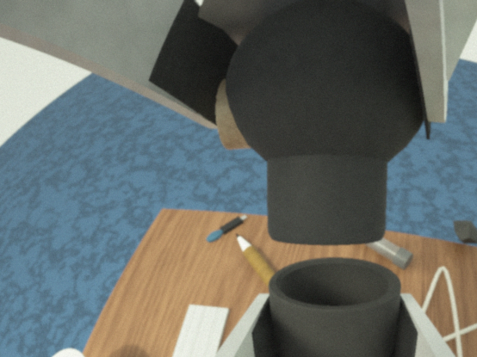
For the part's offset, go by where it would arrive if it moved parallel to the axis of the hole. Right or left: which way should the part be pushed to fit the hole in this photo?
It should be pushed to the right.
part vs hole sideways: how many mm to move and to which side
2 mm, right
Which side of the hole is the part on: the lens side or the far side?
the lens side
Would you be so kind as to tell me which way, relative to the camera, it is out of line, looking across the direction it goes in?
Toward the camera
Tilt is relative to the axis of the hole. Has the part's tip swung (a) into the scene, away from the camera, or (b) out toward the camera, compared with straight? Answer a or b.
b
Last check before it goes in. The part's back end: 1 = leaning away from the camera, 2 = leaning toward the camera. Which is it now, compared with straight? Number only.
1
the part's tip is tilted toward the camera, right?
yes
